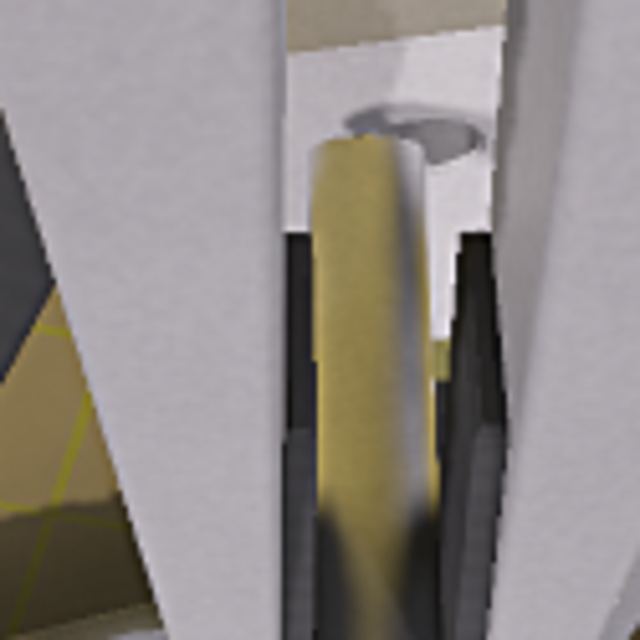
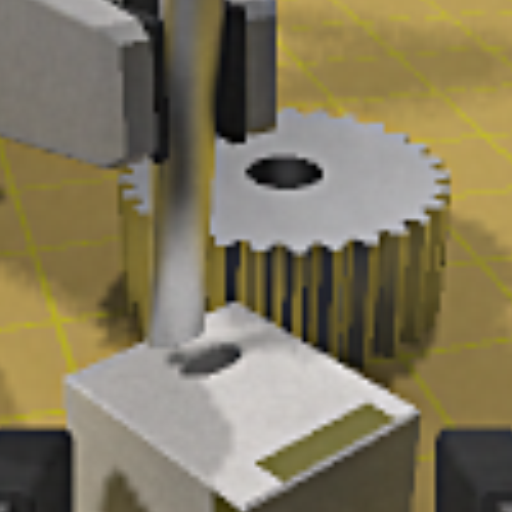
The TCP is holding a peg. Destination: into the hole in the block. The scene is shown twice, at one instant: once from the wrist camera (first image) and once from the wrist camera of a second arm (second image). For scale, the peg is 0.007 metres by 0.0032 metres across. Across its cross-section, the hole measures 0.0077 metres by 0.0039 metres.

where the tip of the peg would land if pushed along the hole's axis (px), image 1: (365,120)
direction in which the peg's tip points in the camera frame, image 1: [0.02, -0.89, 0.46]
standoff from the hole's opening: 2.5 mm
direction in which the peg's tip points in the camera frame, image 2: [-0.07, 0.81, 0.59]
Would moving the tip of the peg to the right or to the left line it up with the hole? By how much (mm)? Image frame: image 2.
right, 3.9 mm
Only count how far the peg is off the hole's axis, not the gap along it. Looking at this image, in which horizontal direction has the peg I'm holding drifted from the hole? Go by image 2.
To the left.
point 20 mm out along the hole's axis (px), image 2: (211,194)
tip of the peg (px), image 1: (366,150)
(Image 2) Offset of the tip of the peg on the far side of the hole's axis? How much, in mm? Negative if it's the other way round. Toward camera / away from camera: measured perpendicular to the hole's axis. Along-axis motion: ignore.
+0.4
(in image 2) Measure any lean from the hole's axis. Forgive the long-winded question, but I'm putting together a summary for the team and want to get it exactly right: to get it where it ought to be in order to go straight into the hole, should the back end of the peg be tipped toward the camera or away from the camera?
Away
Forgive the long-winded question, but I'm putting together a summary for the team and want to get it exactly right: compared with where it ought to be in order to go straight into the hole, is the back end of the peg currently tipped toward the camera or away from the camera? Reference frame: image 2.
Toward
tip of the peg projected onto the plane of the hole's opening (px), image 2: (175,358)
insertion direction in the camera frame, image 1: [0.02, -0.84, 0.55]
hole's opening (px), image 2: (211,360)
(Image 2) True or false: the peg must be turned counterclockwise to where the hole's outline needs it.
True
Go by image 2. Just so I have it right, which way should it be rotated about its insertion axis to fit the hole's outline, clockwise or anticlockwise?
Anticlockwise
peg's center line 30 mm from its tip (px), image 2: (187,89)
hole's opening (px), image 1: (416,149)
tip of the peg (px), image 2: (174,338)
